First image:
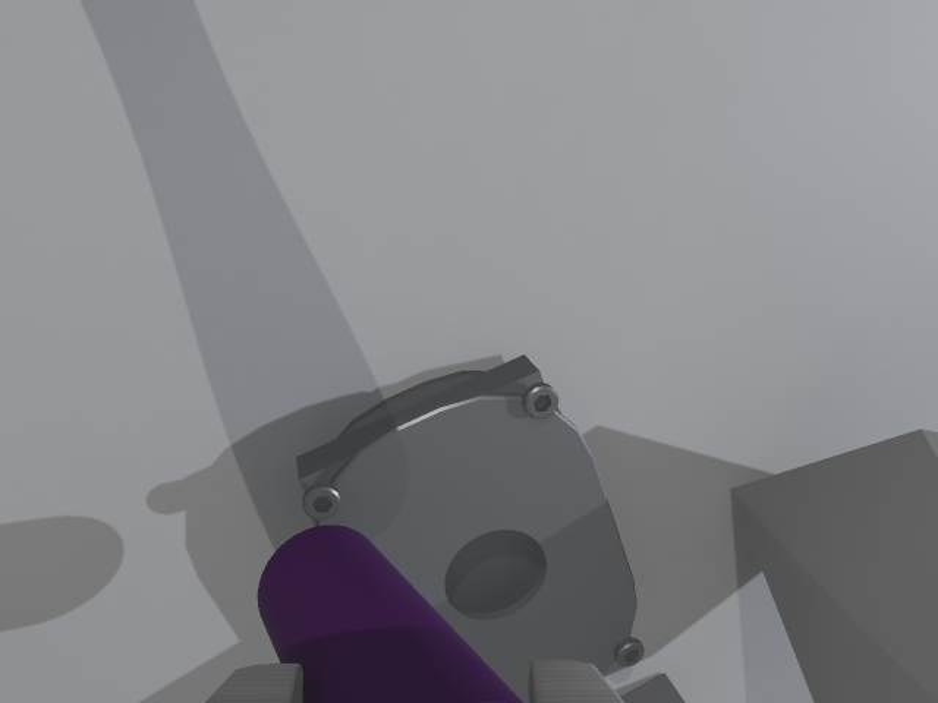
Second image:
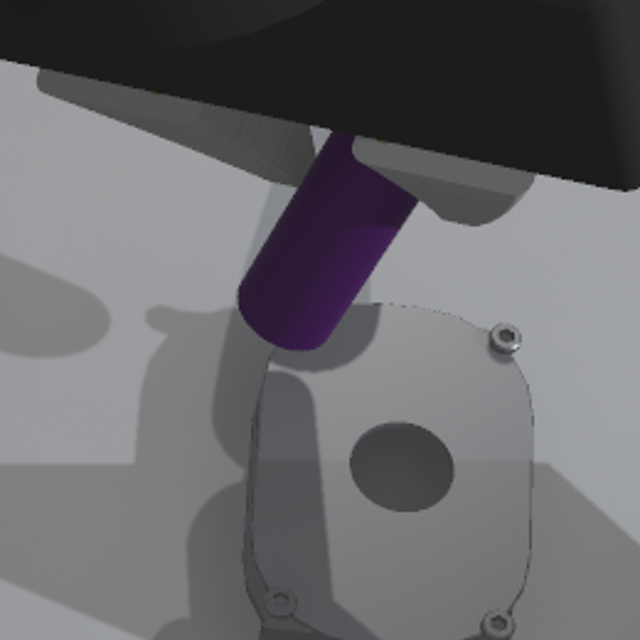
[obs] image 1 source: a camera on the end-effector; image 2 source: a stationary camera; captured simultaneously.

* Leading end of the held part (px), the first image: (322, 587)
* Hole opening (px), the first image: (496, 575)
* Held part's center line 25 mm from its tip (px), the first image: (381, 676)
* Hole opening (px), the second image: (402, 466)
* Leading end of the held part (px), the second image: (285, 309)
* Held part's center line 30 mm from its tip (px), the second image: (361, 188)
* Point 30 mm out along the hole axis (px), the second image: (438, 367)
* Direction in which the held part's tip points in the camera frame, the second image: [-0.30, 0.47, 0.83]
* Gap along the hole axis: 11.3 mm
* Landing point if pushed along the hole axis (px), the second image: (275, 347)
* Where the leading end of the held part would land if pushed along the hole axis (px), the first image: (317, 540)
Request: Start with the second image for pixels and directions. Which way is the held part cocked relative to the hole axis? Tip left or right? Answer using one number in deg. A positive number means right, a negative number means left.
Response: -13
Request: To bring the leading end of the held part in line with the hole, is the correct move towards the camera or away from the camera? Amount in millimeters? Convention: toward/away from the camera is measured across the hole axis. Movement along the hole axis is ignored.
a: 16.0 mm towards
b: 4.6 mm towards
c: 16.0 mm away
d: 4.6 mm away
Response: a
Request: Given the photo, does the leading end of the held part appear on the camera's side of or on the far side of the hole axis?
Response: Far side
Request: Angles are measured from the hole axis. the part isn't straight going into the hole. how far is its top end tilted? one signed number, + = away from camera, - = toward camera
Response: +11°
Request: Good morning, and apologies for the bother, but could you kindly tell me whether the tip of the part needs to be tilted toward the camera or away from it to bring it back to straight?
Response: Away
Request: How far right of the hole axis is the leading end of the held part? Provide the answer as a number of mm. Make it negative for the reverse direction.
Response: -26.8
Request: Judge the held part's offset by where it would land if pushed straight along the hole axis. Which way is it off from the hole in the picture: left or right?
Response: Left
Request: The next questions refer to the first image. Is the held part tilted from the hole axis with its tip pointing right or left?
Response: Left
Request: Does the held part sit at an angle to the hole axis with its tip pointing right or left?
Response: Left
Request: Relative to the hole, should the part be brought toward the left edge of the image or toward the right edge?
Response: It should be brought toward the right edge.
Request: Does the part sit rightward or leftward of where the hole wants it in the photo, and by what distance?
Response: Leftward, 25.3 mm
